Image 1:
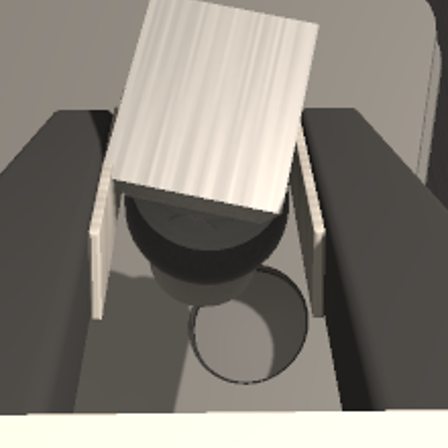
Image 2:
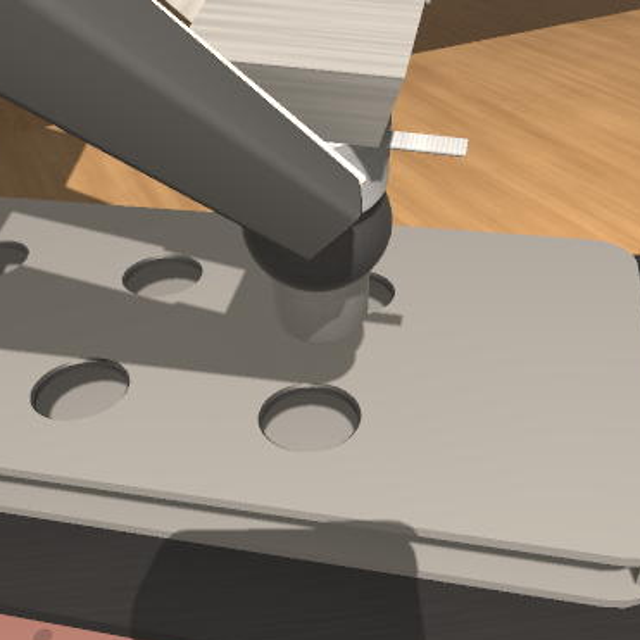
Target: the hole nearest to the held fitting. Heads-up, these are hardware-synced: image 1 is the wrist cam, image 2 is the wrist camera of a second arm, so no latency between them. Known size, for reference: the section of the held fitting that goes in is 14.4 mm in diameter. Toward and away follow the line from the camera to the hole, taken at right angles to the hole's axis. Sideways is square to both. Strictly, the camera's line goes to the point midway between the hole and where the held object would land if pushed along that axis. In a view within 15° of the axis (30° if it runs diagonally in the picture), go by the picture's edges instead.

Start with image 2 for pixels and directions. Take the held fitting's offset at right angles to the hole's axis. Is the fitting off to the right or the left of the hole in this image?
The right
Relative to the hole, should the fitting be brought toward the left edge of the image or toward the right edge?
It should be brought toward the left edge.
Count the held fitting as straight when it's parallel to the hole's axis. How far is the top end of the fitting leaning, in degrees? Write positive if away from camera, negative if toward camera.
-14°
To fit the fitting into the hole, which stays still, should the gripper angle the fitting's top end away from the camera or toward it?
Angle the top end 14 degrees away from the camera.
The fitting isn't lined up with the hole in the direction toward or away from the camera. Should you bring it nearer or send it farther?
Nearer
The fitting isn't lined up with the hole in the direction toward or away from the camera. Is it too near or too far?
Too far
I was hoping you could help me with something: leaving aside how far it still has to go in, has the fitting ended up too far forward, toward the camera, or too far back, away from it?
back
